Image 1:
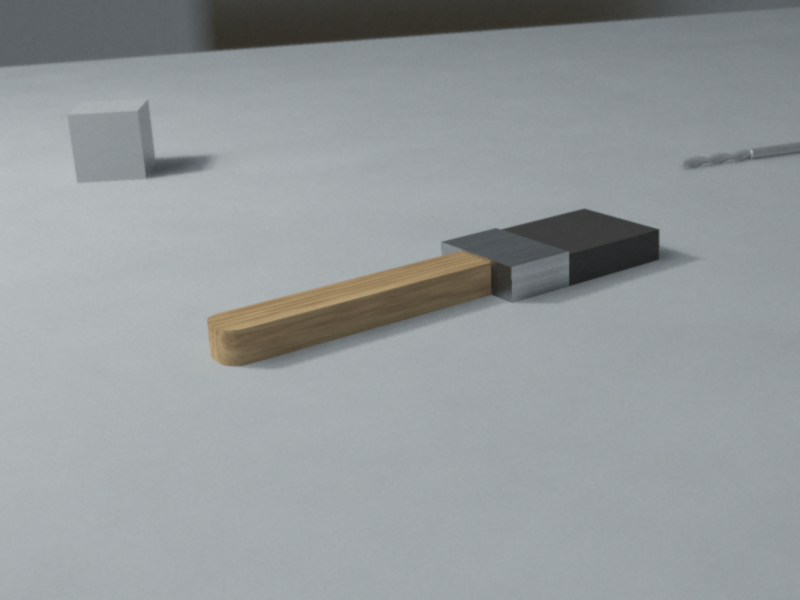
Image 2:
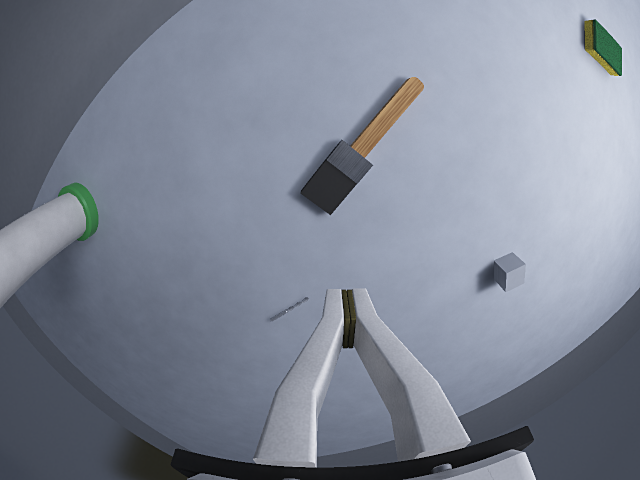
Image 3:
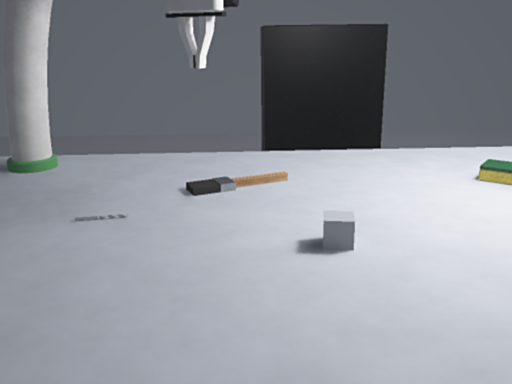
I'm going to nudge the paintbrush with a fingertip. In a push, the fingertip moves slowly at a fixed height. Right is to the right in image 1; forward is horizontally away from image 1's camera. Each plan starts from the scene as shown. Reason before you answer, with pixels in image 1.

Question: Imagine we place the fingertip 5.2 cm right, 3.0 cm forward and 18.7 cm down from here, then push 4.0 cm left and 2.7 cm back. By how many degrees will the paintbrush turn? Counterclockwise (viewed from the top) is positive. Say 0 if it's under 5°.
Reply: Center of mass: (474, 272)
Path: (689, 215) to (601, 238)
The line of the push goes through the center of mass.
That leaves almost no lever to turn it.
Answer: 0

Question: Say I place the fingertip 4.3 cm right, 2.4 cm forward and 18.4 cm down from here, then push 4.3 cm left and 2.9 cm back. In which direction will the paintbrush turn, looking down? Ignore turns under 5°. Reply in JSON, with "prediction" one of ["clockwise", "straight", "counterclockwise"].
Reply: Center of mass: (474, 272)
Path: (672, 212) to (575, 238)
The line of the push goes through the center of mass.
That leaves almost no lever to turn it.
Answer: {"prediction": "straight"}
